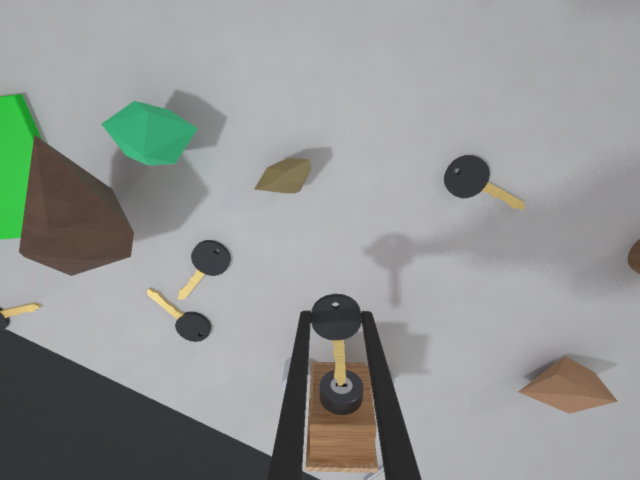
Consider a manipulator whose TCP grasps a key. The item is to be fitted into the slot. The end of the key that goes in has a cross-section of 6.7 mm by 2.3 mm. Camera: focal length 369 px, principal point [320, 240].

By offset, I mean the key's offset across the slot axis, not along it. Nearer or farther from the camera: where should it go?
farther
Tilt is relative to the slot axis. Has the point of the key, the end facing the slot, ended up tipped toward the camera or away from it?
Toward the camera
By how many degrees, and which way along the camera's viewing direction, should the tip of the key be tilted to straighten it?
4° away from the camera
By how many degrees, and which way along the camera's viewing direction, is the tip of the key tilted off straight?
4° toward the camera
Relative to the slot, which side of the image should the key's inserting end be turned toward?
Left
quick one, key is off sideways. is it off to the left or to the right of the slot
to the left
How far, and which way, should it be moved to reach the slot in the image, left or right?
0.9 mm right
